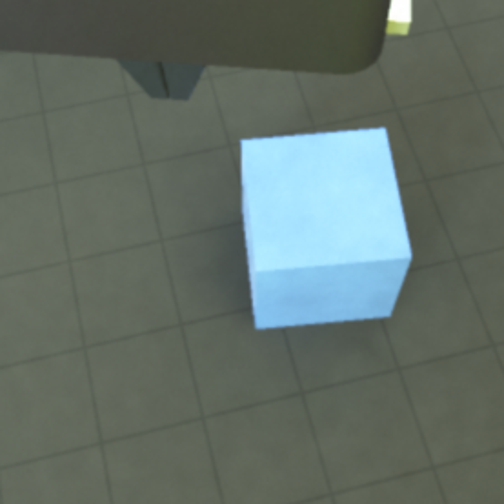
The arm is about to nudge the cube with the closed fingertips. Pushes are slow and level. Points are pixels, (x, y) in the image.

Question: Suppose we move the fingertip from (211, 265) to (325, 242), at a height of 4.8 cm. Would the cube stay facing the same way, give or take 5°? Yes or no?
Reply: No
